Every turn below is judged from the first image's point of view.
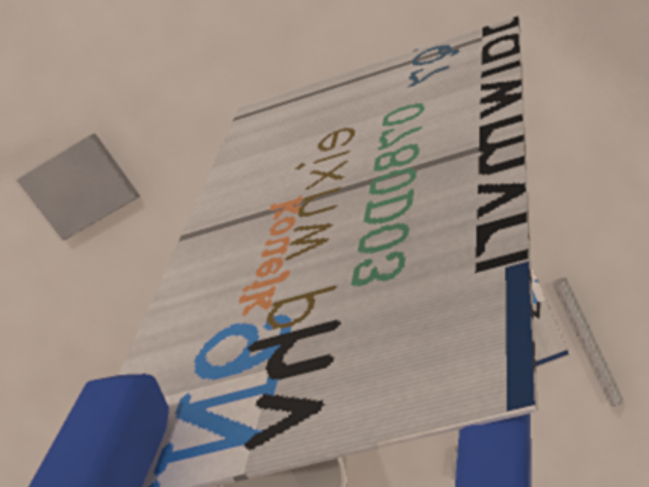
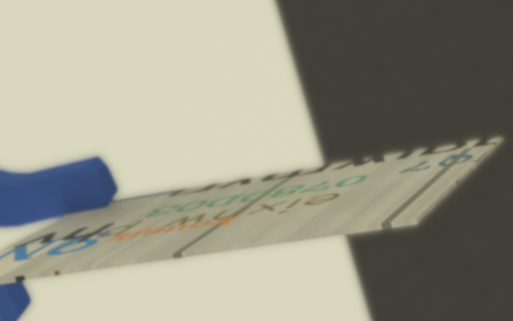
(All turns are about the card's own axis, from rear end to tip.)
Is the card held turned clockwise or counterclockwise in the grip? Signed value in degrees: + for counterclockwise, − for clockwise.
15
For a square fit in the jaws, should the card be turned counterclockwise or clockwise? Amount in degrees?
15° clockwise
